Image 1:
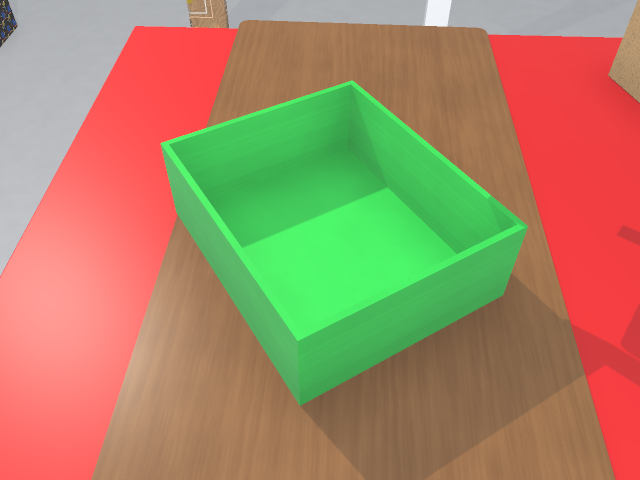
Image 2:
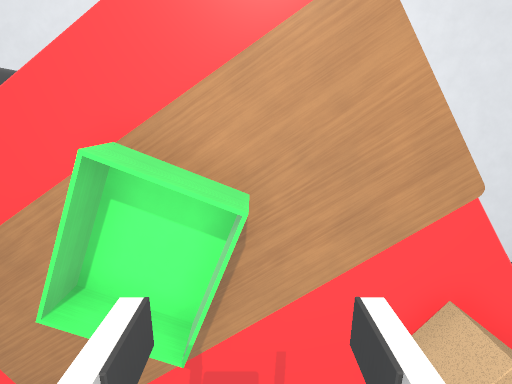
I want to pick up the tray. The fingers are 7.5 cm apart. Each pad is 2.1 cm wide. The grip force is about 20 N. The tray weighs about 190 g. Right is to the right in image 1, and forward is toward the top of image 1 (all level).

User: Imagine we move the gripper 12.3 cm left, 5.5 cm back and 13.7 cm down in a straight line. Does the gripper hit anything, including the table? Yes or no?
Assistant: No
